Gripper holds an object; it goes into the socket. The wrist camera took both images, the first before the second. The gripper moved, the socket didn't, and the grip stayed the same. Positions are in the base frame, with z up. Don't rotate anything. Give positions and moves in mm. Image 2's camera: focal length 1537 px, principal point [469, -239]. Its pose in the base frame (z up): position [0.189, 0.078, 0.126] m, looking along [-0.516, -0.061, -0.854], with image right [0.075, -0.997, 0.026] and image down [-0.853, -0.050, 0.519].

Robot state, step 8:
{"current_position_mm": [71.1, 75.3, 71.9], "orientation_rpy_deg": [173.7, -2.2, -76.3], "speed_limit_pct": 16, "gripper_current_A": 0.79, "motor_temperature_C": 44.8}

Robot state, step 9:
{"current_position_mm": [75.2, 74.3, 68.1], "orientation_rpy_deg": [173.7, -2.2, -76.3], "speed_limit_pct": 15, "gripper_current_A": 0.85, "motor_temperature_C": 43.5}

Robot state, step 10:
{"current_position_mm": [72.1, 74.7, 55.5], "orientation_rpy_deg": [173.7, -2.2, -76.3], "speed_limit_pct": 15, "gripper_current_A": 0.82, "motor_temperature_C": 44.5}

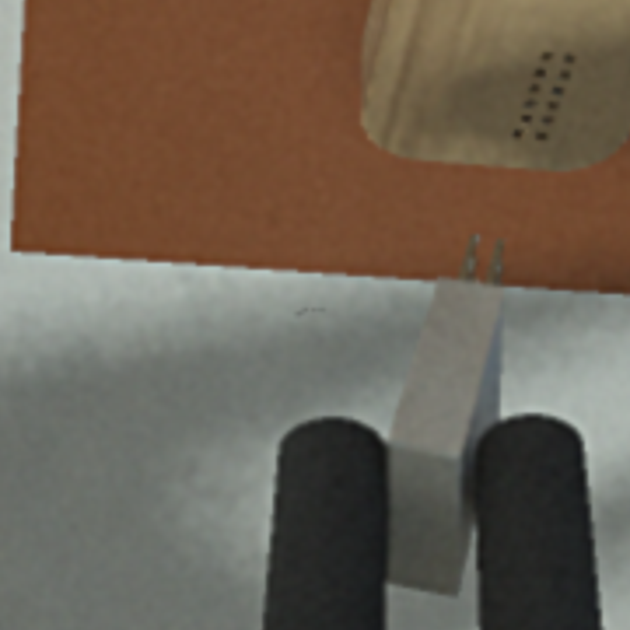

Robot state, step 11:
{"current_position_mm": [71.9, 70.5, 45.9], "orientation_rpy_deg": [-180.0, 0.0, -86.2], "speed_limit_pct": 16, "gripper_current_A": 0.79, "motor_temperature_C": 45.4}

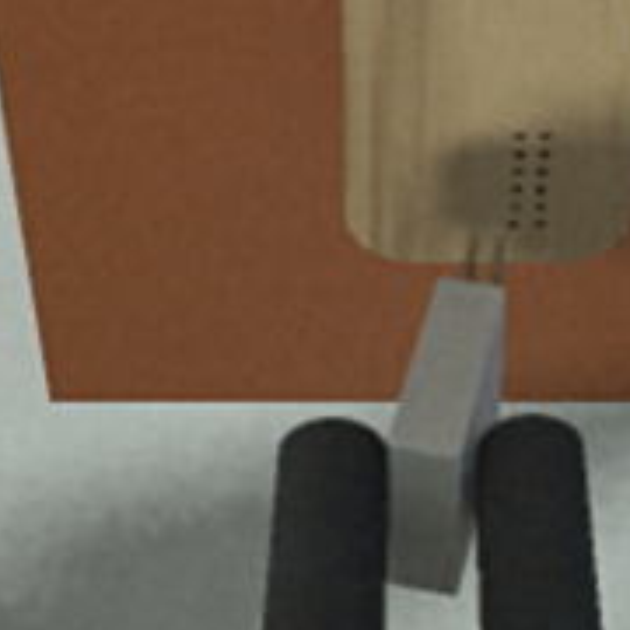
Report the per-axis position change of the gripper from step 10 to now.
[-0.2, -4.2, -9.6]
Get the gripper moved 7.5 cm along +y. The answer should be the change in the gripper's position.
[0.0, 75.0, 0.0]
